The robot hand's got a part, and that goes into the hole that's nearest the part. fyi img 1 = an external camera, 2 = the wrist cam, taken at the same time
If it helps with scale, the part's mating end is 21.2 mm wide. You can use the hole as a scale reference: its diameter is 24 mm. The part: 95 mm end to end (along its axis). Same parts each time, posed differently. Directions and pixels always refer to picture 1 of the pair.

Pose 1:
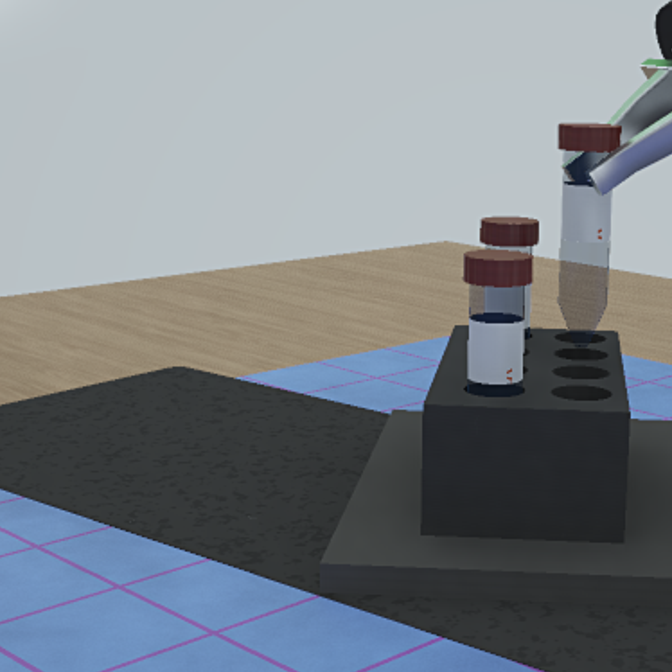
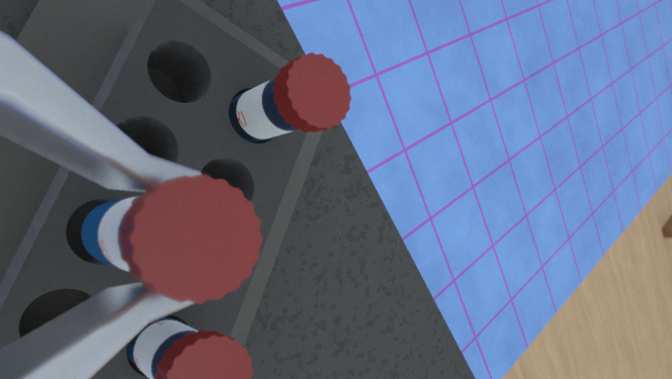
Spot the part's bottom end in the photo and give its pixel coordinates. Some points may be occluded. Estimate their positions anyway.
x=580, y=346

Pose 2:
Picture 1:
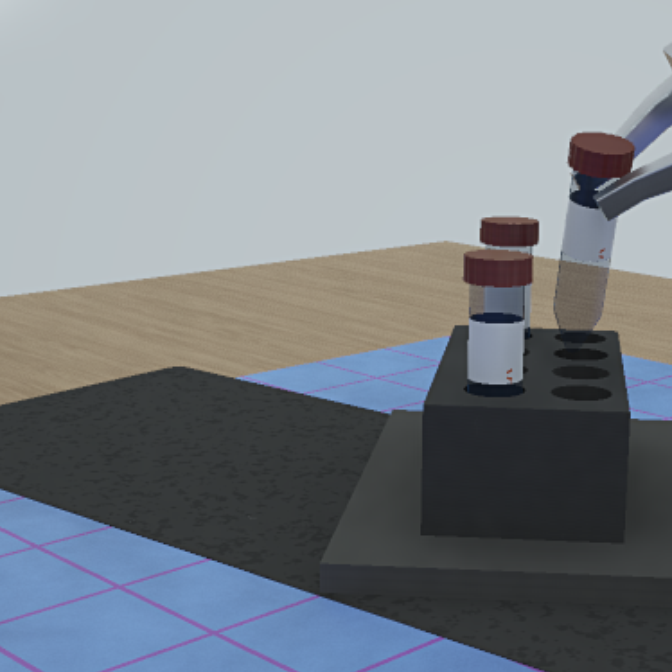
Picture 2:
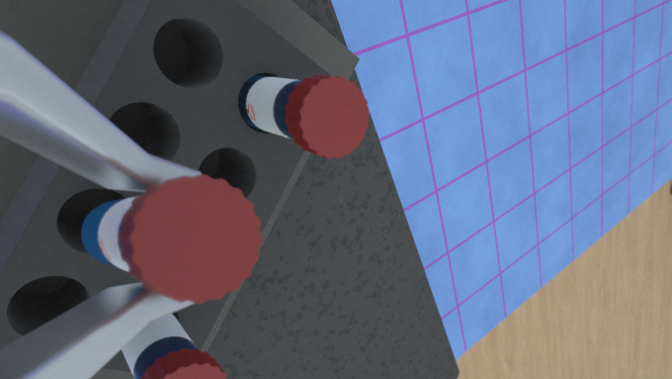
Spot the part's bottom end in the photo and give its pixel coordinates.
x=571, y=349

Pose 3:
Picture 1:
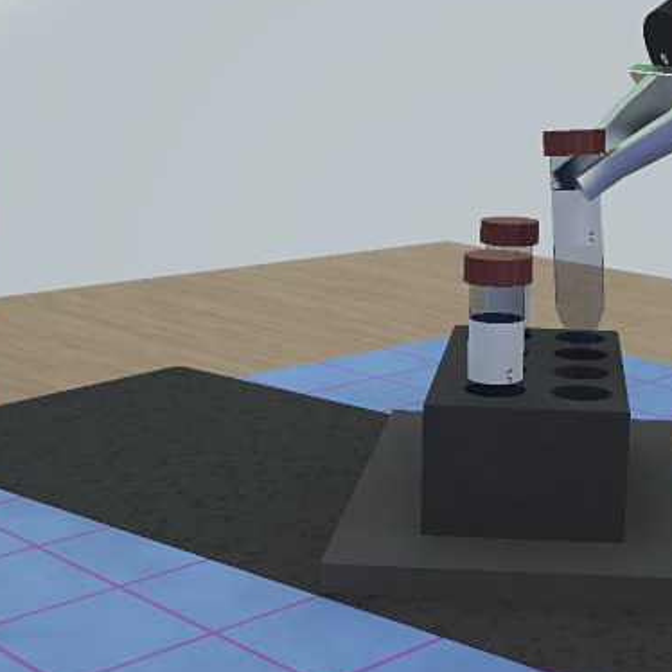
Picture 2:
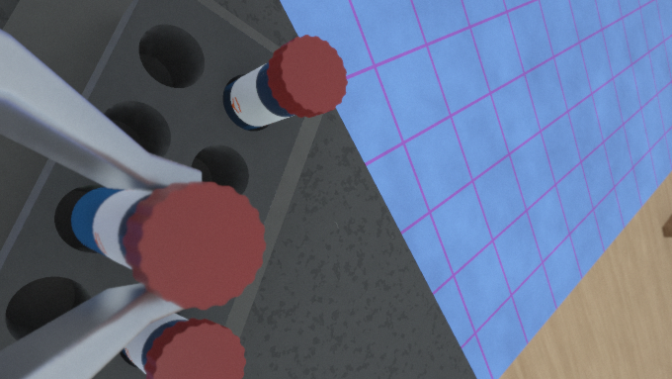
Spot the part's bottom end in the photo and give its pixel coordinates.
x=582, y=352

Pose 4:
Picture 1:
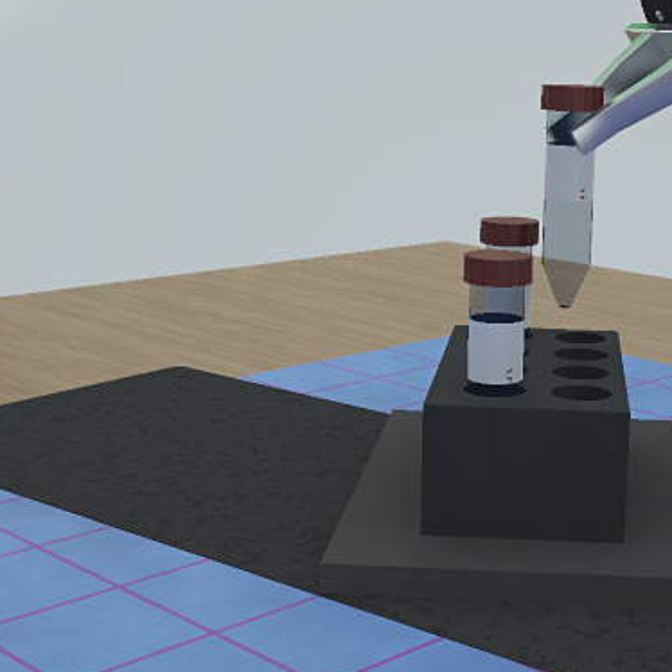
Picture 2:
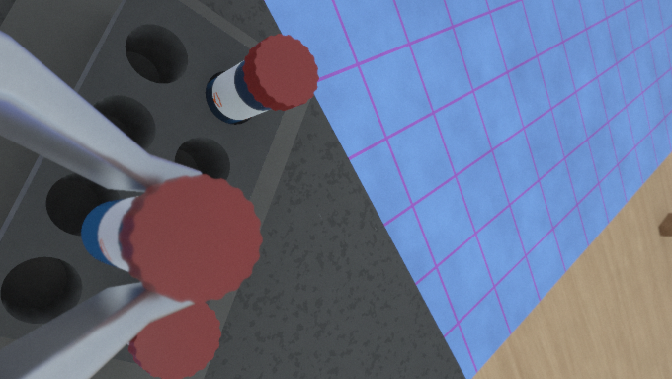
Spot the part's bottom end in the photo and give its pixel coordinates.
x=564, y=306
